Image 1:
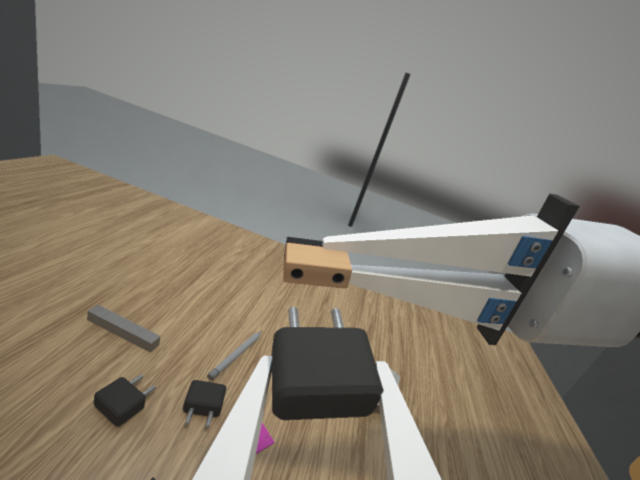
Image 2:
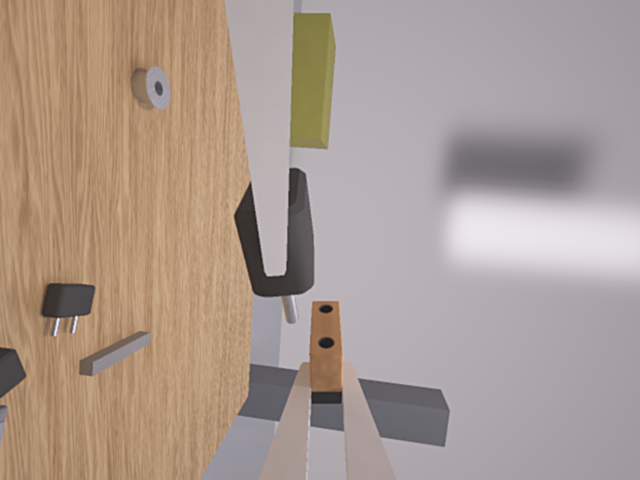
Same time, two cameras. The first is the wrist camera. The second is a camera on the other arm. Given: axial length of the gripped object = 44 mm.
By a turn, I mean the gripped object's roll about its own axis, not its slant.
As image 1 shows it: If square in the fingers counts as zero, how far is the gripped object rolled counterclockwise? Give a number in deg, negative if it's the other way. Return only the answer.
-8.6
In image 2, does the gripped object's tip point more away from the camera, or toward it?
away
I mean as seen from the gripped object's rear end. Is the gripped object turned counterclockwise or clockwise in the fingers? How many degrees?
8.6° clockwise
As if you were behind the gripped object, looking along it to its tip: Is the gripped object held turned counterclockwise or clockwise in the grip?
clockwise
